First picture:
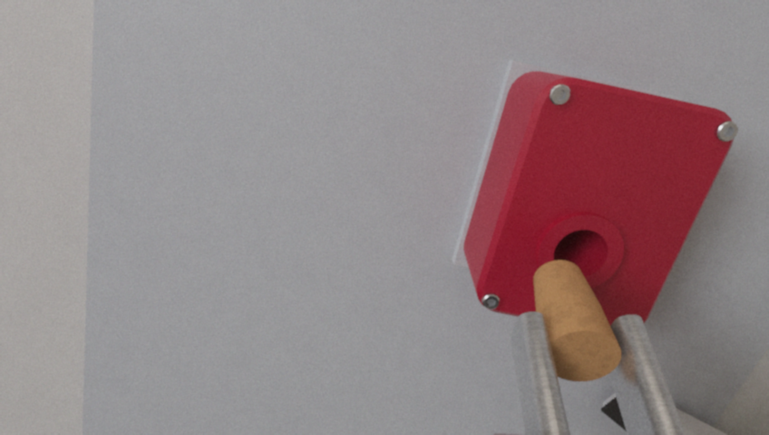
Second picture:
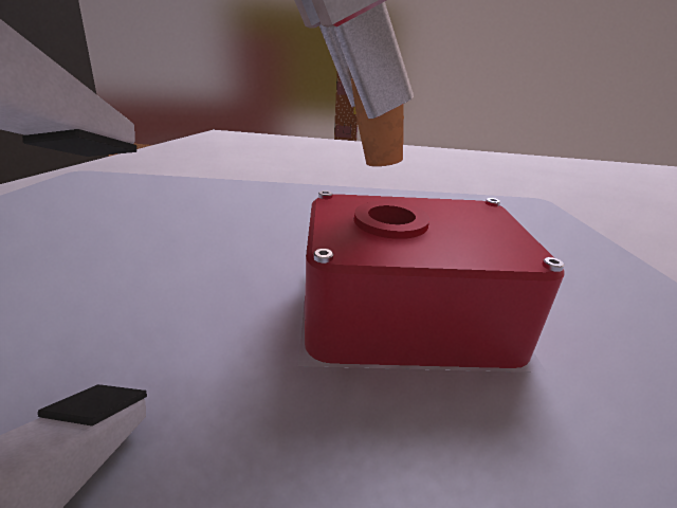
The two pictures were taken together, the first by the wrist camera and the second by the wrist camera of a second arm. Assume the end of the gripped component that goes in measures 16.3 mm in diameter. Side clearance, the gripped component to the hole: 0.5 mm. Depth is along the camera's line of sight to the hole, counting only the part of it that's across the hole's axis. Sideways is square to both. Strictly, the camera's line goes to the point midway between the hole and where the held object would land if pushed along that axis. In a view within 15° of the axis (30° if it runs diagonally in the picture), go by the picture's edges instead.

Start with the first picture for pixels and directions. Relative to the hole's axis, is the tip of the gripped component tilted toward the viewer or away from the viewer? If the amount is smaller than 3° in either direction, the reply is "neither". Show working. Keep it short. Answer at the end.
Tip at (557,278)
20 mm back along its center line: (573,328)
If it were straight, that would be at (583,317)
The difference has a component of 5.7 px away from the viewer
At about 3.38 px/mm, that's 5.7 / 3.38 = 1.7 mm
Its tail end leans asin(1.7 / 20) = 5° that way, so its tip points toward the viewer
So: toward
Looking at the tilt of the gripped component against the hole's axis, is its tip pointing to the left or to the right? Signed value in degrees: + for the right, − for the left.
11
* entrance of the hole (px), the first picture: (580,254)
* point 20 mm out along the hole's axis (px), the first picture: (606,284)
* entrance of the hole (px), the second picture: (391,214)
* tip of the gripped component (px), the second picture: (384,161)
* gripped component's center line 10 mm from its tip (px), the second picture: (381,133)
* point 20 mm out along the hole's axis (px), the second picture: (398,160)
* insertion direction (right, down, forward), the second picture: [-0.05, 0.87, 0.49]
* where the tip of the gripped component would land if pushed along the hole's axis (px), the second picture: (379,201)
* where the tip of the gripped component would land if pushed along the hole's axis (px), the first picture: (541,255)
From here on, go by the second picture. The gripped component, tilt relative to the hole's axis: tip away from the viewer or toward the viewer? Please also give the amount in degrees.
1° toward
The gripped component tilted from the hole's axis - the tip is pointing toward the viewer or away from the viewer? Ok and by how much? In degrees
1° toward
